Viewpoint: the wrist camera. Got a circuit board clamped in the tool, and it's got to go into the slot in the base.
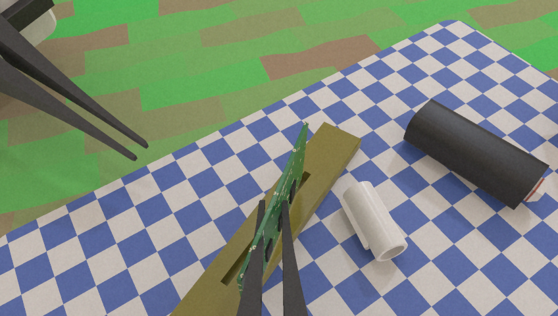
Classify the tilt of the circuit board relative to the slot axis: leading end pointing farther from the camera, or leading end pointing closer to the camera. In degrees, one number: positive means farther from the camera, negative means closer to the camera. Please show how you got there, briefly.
Leading end at (275, 239)
30 mm back along its center line: (276, 208)
If it were straight, that would be at (273, 205)
The difference has a component of 3.5 px closer to the camera
At about 2.3 px/mm, that's 3.5 / 2.3 = 1.5 mm
Its tail end leans asin(1.5 / 30) = 3° that way, so its leading end points farther from the camera
Answer: 3

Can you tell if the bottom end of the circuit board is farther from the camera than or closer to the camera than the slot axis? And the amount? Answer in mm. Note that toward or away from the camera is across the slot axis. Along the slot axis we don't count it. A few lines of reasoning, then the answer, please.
Leading end at (275, 239), slot at (269, 223)
Gap along the axis ≈ 7.2 mm
Pushed straight in, it lands at (276, 246)
Its miss has a component of 23.3 px closer to the camera
Scale that way ≈ 1.98 px/mm
Offset = 23.3 / 1.98 = 11.8 mm
Answer: closer, 11.8 mm

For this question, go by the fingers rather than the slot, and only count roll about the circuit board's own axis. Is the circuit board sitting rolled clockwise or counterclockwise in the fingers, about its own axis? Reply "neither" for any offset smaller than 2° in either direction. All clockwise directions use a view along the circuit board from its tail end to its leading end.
clockwise

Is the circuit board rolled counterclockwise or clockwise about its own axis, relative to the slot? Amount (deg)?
counterclockwise, 14°

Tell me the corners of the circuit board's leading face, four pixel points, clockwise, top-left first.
(297, 179), (301, 180), (249, 311), (245, 309)

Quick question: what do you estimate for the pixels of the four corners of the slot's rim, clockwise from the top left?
(304, 170), (311, 174), (227, 286), (220, 281)

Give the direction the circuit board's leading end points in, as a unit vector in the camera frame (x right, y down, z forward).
[-0.01, 0.56, 0.83]
